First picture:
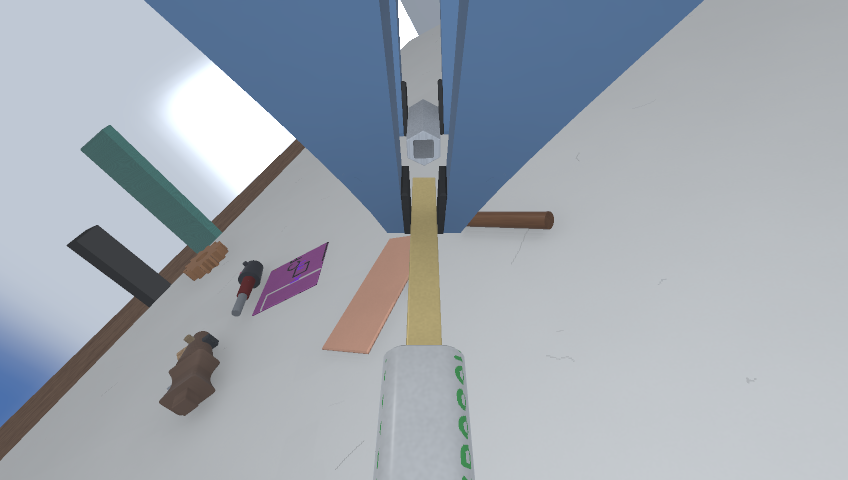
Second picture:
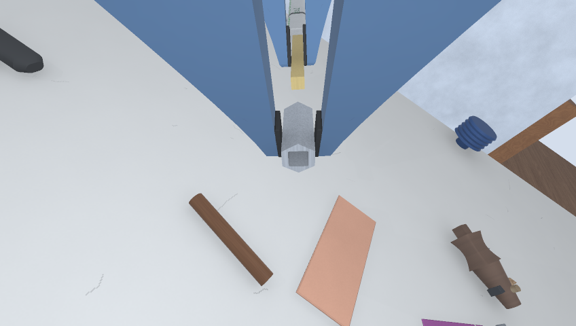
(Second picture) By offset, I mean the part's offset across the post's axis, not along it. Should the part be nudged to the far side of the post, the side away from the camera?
No

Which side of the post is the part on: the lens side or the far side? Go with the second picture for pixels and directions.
the far side
